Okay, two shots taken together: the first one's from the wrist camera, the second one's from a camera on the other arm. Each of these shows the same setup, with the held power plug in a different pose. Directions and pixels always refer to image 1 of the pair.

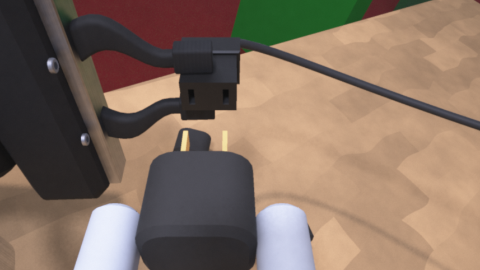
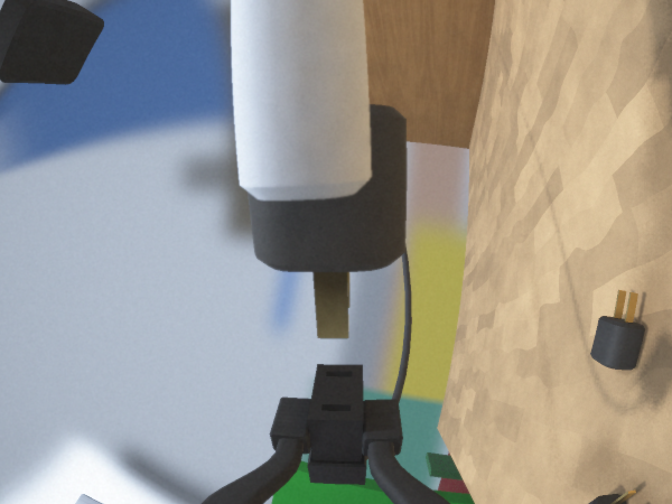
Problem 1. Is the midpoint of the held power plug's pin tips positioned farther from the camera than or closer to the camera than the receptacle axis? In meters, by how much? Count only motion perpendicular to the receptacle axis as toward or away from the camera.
0.000 m

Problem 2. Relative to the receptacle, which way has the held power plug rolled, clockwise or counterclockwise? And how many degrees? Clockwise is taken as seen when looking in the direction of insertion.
0 degrees

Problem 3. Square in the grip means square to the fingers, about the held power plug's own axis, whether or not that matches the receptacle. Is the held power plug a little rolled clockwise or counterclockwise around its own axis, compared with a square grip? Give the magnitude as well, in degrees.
0 degrees

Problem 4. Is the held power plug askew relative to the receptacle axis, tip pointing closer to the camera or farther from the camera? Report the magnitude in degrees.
0 degrees

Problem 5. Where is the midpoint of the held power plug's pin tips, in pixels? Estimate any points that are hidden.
[205, 137]

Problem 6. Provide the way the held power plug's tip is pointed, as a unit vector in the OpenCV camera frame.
[0.00, -0.73, 0.68]

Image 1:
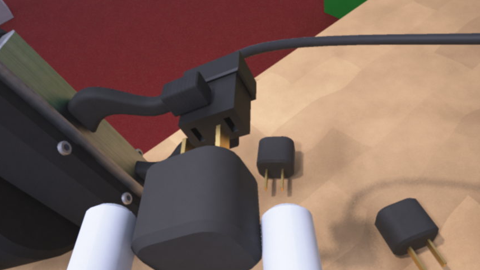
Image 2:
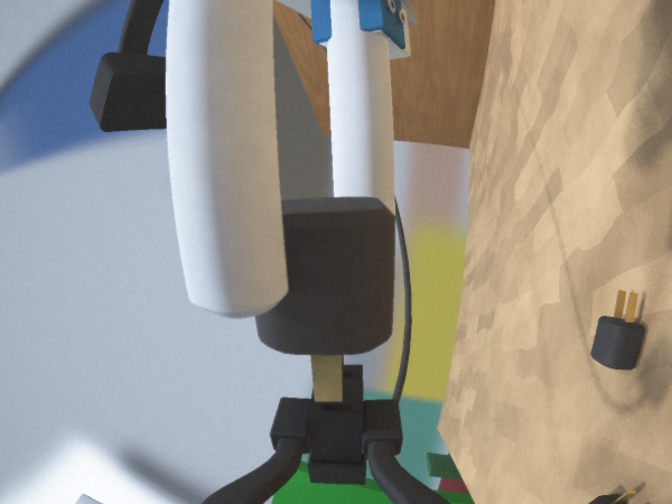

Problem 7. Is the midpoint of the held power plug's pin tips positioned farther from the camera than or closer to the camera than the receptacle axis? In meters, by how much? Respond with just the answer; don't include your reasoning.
0.000 m

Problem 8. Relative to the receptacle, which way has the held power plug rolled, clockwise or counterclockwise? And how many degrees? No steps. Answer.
Counterclockwise, 1 degree

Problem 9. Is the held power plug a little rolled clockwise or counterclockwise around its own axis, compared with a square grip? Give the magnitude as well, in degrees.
Counterclockwise, 27 degrees

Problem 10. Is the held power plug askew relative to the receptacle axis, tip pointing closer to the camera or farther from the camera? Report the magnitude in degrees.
Farther, 2 degrees

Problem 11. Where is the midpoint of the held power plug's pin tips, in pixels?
[205, 137]

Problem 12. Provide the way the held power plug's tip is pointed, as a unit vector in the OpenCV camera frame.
[0.00, -0.73, 0.68]

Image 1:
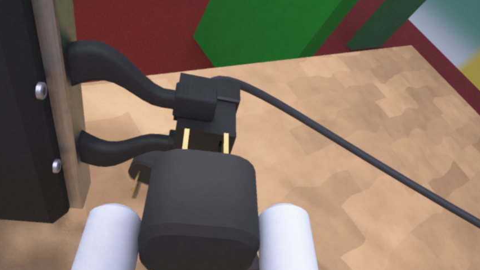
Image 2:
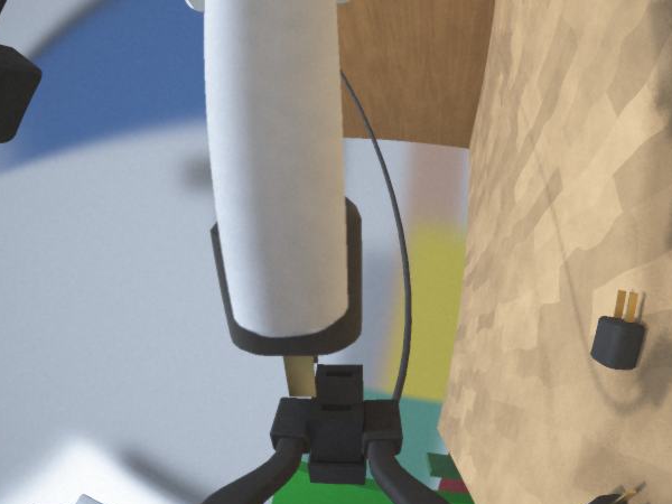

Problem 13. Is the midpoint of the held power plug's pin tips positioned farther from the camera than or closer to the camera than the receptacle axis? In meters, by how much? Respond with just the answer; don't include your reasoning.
Closer, 0.008 m

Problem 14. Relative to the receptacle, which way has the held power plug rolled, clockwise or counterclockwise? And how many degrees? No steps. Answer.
Counterclockwise, 4 degrees

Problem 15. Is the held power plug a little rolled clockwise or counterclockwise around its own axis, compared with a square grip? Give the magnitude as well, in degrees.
Clockwise, 9 degrees

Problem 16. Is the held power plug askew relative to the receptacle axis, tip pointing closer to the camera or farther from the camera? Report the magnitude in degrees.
0 degrees

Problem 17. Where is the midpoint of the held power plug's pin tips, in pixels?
[205, 137]

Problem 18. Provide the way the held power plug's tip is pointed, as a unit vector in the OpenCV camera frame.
[0.00, -0.73, 0.68]
